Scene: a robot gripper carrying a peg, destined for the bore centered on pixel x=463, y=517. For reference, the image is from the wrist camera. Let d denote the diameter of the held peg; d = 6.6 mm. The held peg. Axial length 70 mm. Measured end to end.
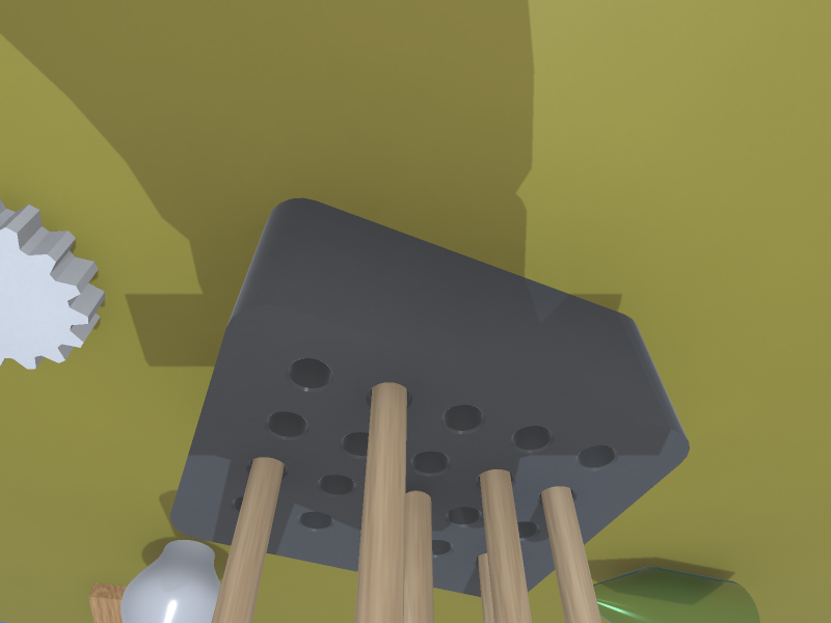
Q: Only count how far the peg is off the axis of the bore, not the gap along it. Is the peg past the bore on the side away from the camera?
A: No
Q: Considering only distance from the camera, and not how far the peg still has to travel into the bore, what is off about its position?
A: It is too close to the camera
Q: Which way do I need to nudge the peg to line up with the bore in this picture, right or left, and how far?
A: Right, 10.5 mm
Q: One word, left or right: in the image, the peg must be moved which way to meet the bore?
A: right
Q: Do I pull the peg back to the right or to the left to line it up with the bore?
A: right
